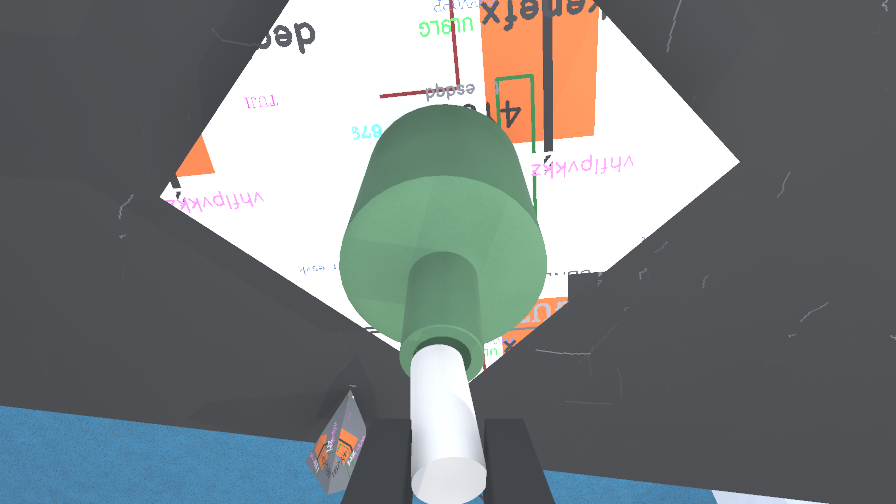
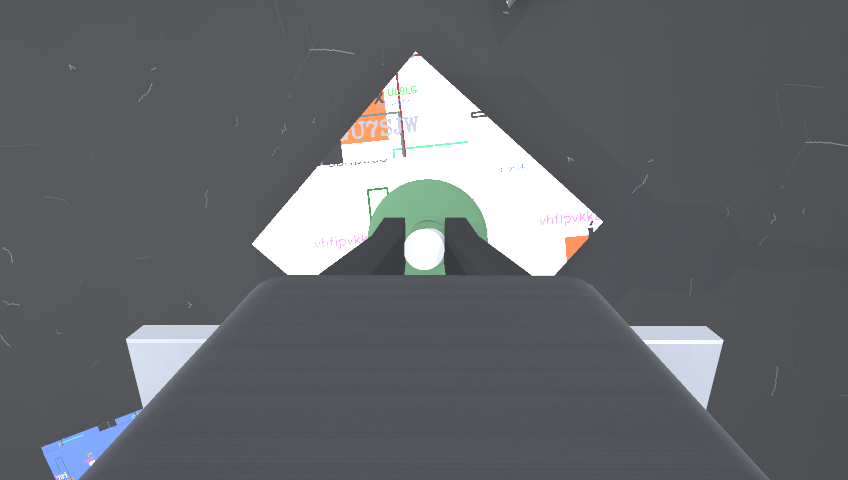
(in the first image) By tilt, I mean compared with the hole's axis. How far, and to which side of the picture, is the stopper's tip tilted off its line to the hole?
5° to the left
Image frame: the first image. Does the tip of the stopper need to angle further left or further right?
Further right
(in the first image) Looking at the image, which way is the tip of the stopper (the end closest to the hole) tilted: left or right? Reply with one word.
left
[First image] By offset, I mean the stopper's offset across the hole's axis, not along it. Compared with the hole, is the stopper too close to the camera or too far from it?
Too far
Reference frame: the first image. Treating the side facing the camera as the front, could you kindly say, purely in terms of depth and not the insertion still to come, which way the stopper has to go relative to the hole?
Toward the front
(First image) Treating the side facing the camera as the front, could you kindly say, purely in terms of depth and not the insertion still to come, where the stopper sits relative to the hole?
Behind it
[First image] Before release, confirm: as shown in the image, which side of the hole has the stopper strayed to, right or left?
Left
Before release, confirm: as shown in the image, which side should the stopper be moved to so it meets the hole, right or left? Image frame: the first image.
Right
